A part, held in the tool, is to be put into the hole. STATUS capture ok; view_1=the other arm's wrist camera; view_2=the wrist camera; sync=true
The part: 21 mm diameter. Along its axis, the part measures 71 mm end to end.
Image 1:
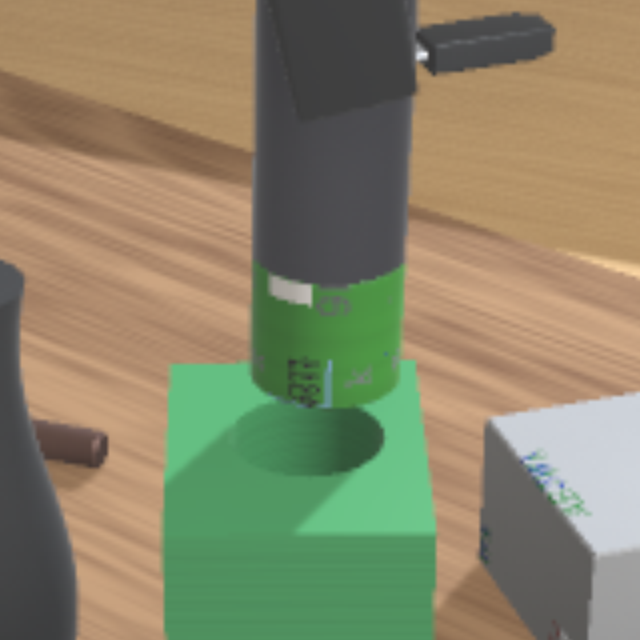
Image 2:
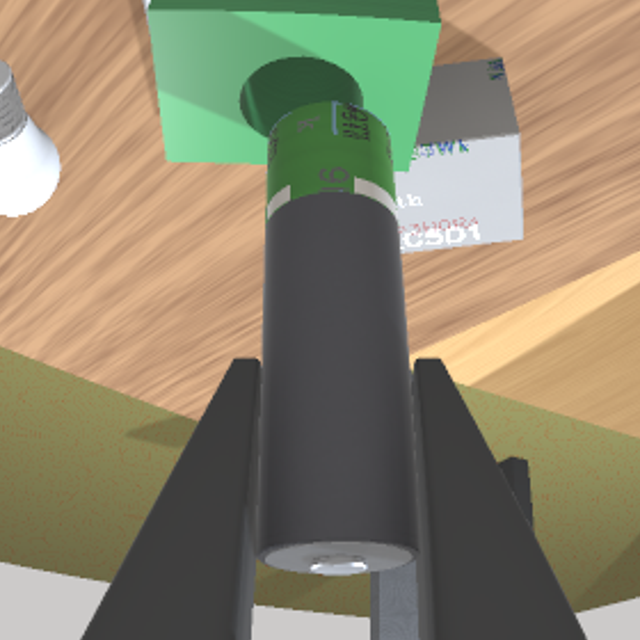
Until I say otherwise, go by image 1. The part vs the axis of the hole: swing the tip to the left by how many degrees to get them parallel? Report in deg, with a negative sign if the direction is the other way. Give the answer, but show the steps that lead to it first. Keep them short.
Tip at (324, 375)
30 mm back along its center line: (331, 178)
If it were straight, that would be at (326, 180)
The difference has a component of 4.6 px to the right
At about 7.49 px/mm, that's 4.6 / 7.49 = 0.6 mm
Its tail end leans asin(0.6 / 30) = 1° that way, so its tip points to the left
=> -1

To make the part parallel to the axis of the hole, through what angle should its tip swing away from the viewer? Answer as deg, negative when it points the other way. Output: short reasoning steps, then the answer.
If it were straight, the part would be seen about 60° from end-on
It's seen about 62° from end-on
Its tail end leans 62 - 60 = 2° away from the viewer, so its tip points toward the viewer
=> 2

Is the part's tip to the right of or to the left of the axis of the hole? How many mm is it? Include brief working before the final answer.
Tip at (324, 375), hole at (307, 436)
Gap along the axis ≈ 7.0 mm
Pushed straight in, it lands at (324, 417)
Its miss has a component of 17.2 px to the right
Scale that way ≈ 7.12 px/mm
Offset = 17.2 / 7.12 = 2.4 mm
=> 2.4 mm right

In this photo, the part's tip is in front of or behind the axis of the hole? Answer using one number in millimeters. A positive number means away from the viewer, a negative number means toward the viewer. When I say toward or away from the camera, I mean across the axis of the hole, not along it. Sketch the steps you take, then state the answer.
Image 1: tip at (324, 375), hole at (307, 436)
Image 2: tip at (329, 143), hole at (301, 103)
Let g be the gap along the axis, d the offset away from image 1's camera, and s the offset to the right in image 1
s ≈ 2.4 mm
In image 1 it looks 8.6 mm out along the axis: 0.86 g + 0.52 d = 8.6
In image 2 it looks 5.0 mm across the axis (right is positive): 1.0 d - 0.05 s = 5.0
Solving: g = 6.9 mm, d = 5.1 mm
=> 5.1
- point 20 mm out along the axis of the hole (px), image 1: (307, 310)
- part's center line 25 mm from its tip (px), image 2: (332, 264)
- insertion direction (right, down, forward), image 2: [0.03, -0.87, 0.50]
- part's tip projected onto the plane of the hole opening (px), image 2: (329, 115)
